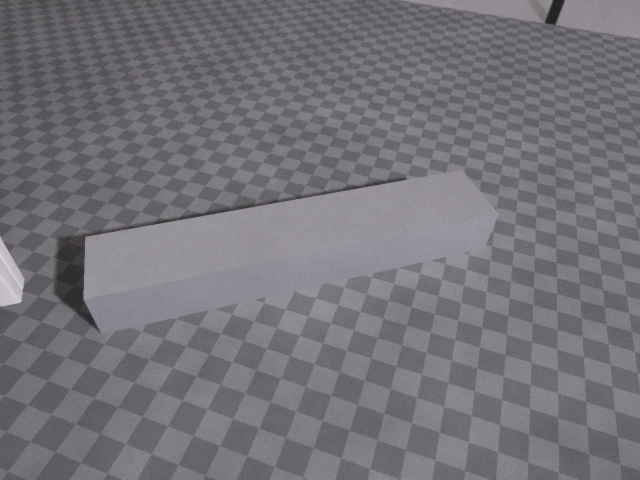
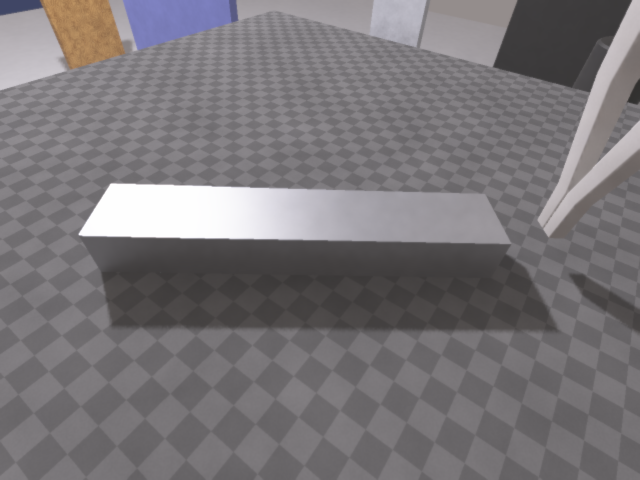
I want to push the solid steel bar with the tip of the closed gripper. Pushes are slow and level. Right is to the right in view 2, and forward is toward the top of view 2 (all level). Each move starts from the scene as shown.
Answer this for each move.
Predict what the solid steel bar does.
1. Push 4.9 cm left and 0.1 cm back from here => It slides along with almost no turn.
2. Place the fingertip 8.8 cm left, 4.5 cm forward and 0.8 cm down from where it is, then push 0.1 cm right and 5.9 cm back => It slides, and turns clockwise by about 20° (seen from above).
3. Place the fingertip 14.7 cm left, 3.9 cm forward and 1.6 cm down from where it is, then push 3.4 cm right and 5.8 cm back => It slides, and turns clockwise by about 25° (seen from above).
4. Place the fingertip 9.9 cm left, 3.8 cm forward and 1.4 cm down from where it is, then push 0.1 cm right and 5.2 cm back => It slides, and turns clockwise by about 20° (seen from above).
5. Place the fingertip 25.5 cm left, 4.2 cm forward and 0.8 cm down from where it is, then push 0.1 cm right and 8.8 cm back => It slides, and turns counterclockwise by about 25° (seen from above).
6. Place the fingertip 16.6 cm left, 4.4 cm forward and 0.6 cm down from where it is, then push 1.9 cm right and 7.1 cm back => It slides along with almost no turn.
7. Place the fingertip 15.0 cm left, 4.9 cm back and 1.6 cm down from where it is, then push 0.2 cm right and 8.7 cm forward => It slides, and turns counterclockwise by about 25° (seen from above).
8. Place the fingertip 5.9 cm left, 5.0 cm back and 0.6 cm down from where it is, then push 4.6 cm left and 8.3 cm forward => It slides, and turns counterclockwise by about 30° (seen from above).
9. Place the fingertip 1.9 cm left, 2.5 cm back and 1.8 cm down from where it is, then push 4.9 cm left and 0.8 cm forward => It slides along with almost no turn.
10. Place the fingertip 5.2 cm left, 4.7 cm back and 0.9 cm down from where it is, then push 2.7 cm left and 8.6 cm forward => It slides, and turns counterclockwise by about 30° (seen from above).
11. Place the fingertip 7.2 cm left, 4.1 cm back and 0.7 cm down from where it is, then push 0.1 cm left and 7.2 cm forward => It slides, and turns counterclockwise by about 25° (seen from above).
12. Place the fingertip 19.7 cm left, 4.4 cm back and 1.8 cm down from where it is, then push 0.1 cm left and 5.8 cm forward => It slides, and turns clockwise by about 25° (seen from above).
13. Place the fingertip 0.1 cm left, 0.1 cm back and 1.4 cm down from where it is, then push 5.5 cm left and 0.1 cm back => It slides along with almost no turn.
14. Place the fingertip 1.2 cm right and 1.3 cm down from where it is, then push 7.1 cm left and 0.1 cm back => It slides along with almost no turn.
